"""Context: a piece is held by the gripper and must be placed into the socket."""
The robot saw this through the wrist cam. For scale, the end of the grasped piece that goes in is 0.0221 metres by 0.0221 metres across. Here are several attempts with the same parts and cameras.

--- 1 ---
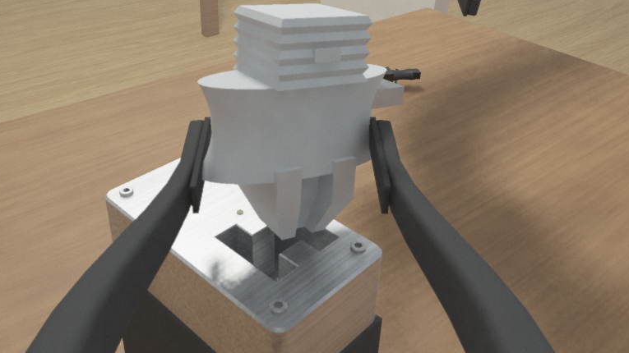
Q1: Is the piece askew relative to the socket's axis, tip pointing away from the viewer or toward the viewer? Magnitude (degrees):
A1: toward, 11°
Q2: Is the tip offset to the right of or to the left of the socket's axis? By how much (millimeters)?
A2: right, 4 mm
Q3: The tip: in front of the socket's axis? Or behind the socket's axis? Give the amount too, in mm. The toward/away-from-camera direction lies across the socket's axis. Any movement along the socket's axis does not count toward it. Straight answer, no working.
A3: 0 mm
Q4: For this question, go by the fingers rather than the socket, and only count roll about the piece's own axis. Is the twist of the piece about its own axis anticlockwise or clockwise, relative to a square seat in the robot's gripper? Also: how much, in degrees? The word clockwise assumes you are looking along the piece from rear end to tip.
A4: anticlockwise, 30°
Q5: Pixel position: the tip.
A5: [291, 224]

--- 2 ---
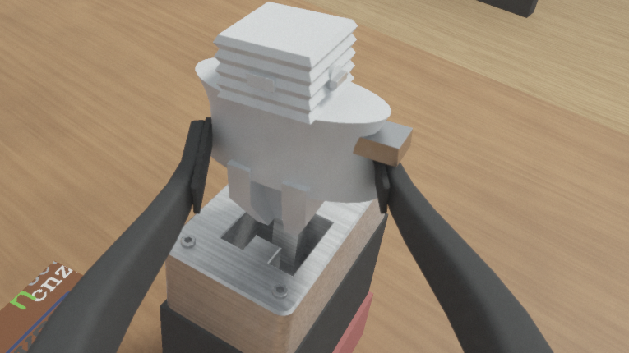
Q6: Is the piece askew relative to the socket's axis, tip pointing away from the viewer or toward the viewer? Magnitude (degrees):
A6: toward, 2°
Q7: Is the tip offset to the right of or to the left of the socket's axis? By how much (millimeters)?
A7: right, 2 mm
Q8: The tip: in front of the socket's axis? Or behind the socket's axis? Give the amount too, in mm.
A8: in front, 1 mm
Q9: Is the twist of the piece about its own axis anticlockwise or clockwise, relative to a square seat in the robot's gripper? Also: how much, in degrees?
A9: clockwise, 29°
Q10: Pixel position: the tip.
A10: [287, 214]

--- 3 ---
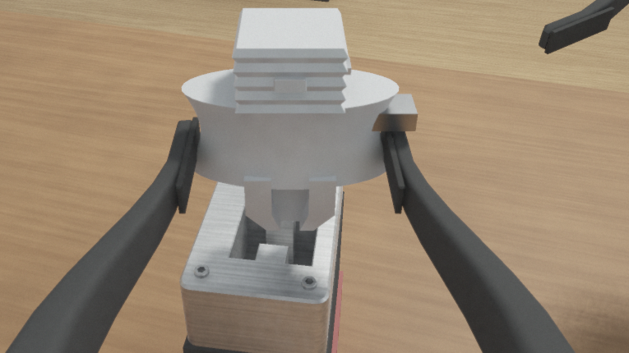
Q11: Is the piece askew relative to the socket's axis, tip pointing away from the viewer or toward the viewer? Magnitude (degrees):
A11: 0°
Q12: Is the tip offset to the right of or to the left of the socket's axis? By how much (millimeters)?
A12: right, 4 mm
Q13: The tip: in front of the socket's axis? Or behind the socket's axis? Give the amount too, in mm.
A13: in front, 5 mm
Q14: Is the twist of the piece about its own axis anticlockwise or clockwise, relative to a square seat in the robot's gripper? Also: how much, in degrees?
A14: 0°
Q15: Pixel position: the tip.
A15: [290, 214]

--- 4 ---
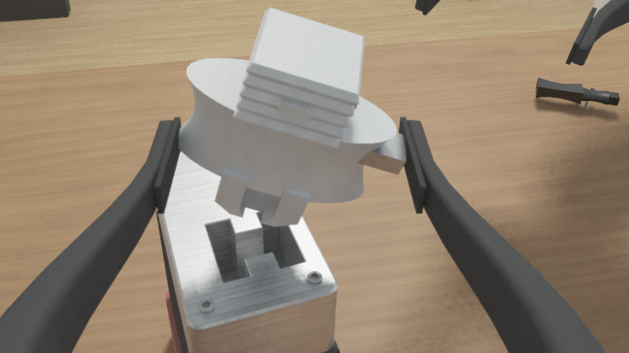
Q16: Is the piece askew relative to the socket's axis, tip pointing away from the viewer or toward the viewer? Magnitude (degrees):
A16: away, 12°
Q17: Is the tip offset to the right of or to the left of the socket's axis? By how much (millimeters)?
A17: right, 1 mm
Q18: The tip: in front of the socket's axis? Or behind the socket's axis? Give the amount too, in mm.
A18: behind, 4 mm
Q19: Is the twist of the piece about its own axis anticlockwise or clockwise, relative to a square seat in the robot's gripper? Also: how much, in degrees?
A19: clockwise, 8°
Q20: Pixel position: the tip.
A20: [255, 203]

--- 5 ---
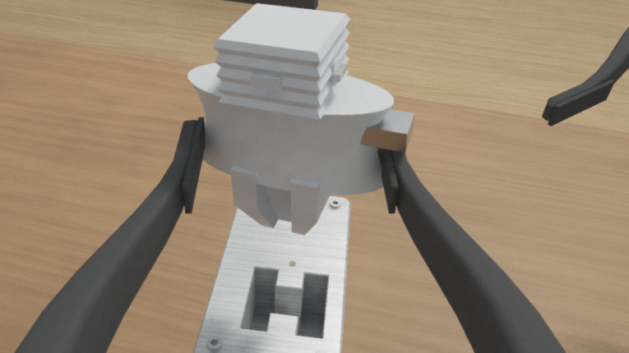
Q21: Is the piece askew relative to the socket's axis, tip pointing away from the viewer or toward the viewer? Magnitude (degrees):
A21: 0°
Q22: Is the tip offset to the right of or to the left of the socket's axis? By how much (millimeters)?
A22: 0 mm
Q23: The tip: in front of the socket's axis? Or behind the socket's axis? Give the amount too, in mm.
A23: behind, 3 mm
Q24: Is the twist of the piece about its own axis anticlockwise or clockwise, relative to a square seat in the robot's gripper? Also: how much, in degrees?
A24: clockwise, 20°
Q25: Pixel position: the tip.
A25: [290, 215]
